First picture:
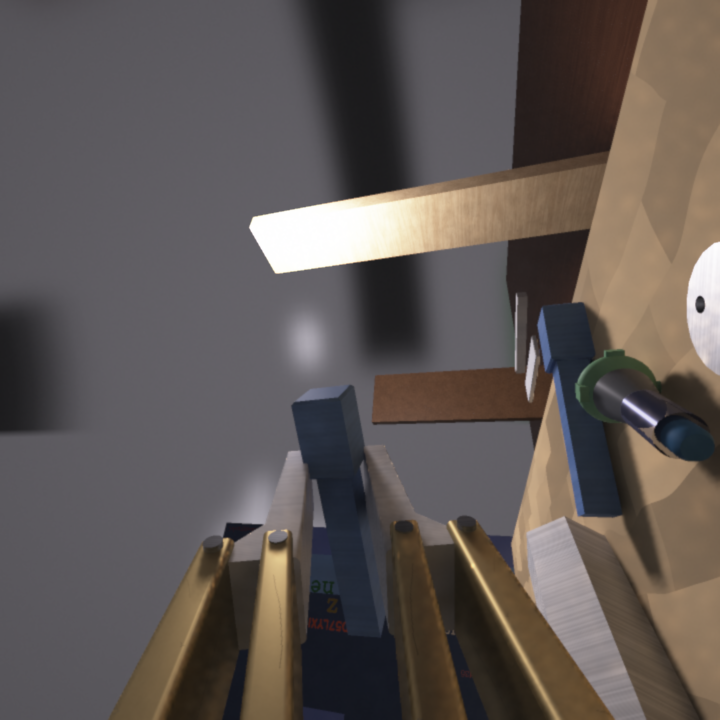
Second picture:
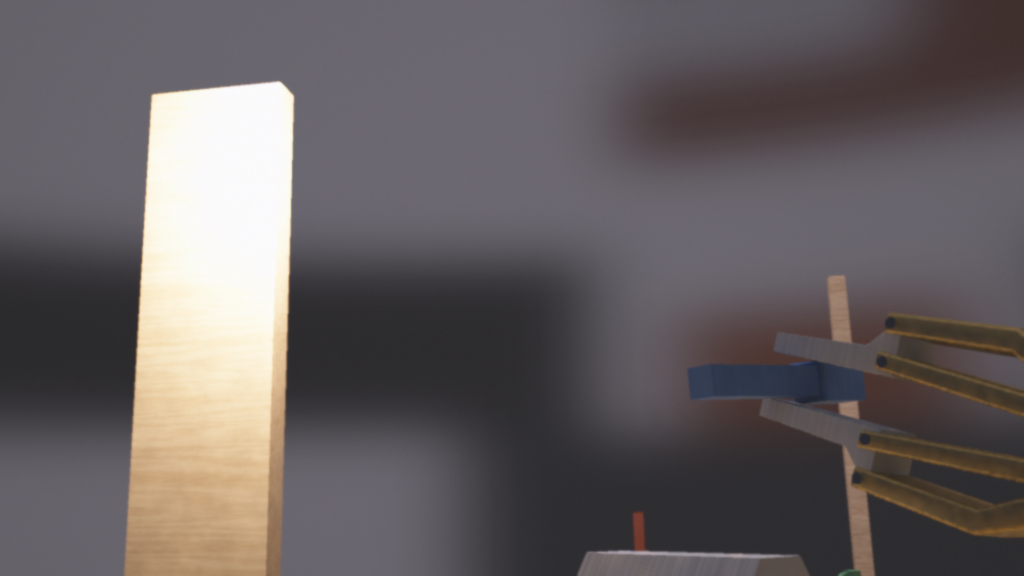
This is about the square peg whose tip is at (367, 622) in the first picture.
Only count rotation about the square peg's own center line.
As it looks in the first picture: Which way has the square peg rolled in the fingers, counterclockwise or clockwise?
Clockwise
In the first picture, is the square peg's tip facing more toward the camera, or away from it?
Away
